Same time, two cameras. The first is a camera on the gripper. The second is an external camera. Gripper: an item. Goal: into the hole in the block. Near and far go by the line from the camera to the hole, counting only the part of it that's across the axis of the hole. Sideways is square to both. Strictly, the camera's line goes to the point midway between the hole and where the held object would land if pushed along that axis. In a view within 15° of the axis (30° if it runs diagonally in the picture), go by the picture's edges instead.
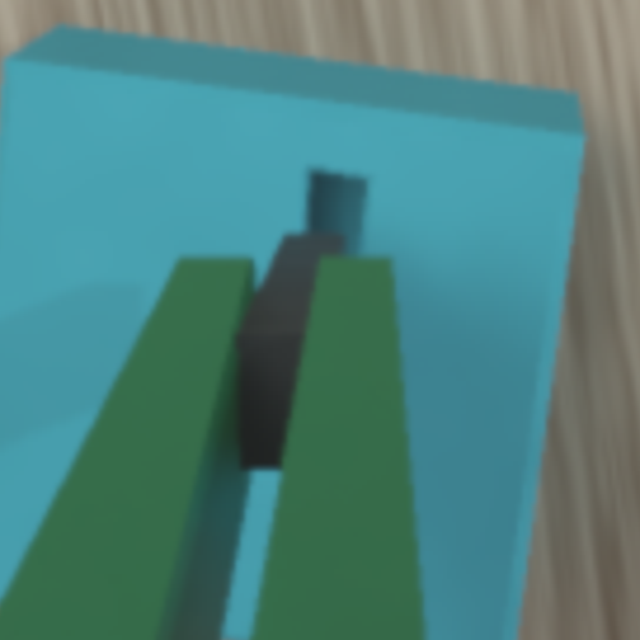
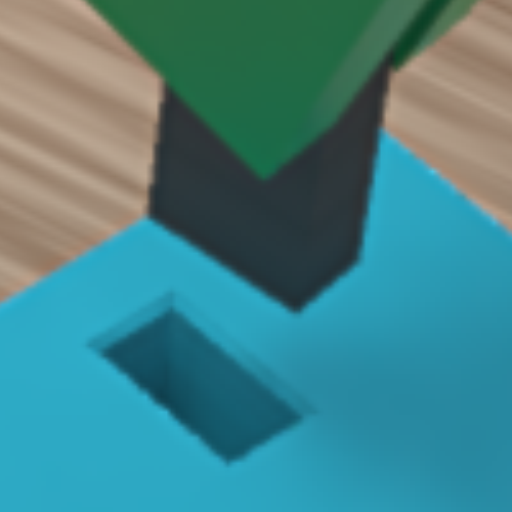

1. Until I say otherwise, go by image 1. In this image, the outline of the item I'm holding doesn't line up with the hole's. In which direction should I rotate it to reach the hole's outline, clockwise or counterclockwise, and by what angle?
Clockwise, 8°.
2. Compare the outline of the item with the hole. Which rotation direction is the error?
Counterclockwise
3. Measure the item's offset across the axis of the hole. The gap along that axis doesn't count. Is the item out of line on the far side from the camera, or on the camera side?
On the far side from the camera, 1.9 mm.
